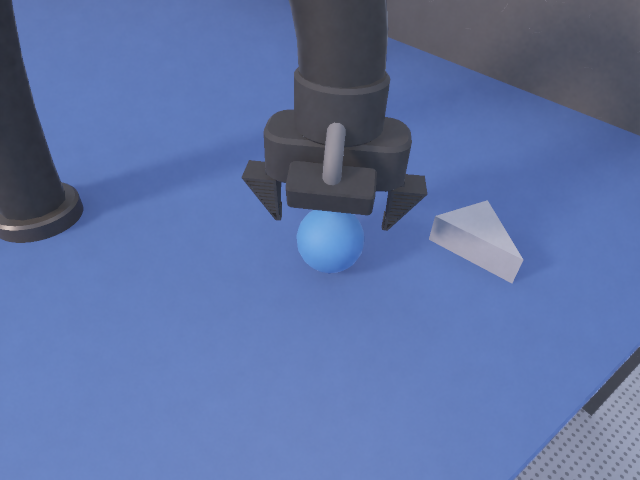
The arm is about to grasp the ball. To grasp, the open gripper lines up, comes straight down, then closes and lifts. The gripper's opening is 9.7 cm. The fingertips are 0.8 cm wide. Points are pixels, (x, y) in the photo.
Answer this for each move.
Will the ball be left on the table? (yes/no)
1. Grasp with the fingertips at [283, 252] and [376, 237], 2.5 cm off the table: no
